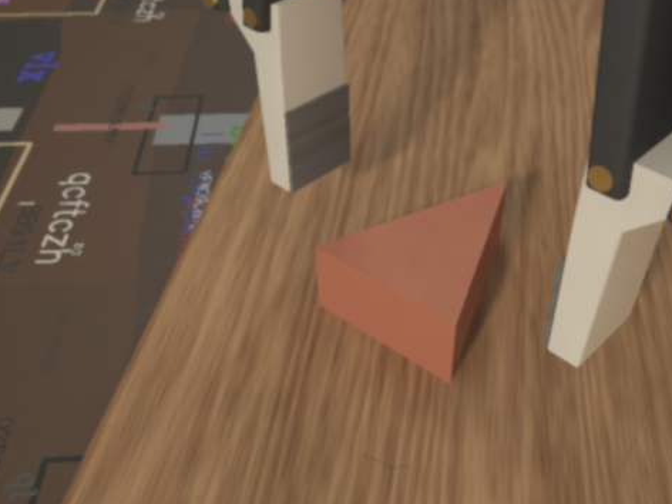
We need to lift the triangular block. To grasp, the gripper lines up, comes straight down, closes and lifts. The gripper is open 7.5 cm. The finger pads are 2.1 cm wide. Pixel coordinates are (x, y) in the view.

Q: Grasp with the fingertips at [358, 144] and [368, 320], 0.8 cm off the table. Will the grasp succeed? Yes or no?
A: No
